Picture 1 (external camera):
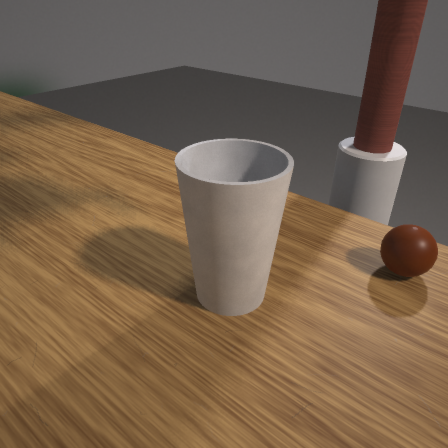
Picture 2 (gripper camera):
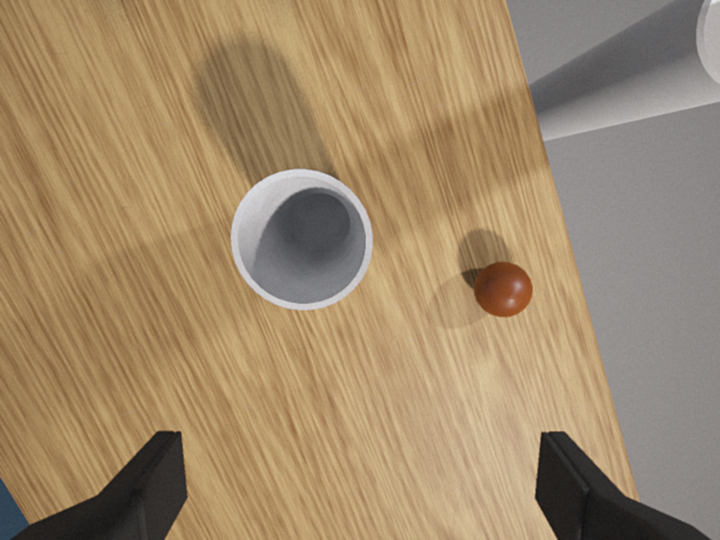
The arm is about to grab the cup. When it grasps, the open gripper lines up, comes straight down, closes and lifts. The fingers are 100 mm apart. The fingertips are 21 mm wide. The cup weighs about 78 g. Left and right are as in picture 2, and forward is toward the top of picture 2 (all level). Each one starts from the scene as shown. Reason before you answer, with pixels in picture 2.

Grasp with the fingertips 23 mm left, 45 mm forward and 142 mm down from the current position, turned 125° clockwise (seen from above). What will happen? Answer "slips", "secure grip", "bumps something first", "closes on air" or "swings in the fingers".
Open fingertips: (277, 307) and (370, 169)
Their height above the table: 93 mm
Way in: clear.
The fingers overlap it by 20 mm from their tips.
Width at the pads: 75 mm
Once gripped, the pads press on it head-on.
Weight: about 78 g
Center of mass: (313, 230), 9 mm horizontally from the middle of where it's gripped
The pads can hold that.
Answer: secure grip

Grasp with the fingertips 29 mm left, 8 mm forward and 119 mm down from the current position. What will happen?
Open fingertips: (220, 312) and (399, 312)
Their height above the table: 116 mm
Way in: clear.
Between the pads: nothing. They close 2 mm short of it.
Answer: The fingers miss it, and close on air.

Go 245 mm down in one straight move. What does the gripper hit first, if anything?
Path of the gripper's tip: (360, 464) to (361, 276)
Height above the table: 235 mm to -10 mm
After 172 mm, the body of the gripper hits the cup at (299, 309).
Answer: The cup

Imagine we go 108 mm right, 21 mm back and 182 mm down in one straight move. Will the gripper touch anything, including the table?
Path of the gripper's tip: (360, 464) to (512, 323)
Height above the table: 235 mm to 53 mm
Nothing is in the way.
Answer: No

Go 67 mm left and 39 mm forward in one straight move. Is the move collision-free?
Path of the gripper's tip: (360, 464) to (109, 334)
Height above the table: 235 mm to 235 mm
Nothing is in the way.
Answer: Yes
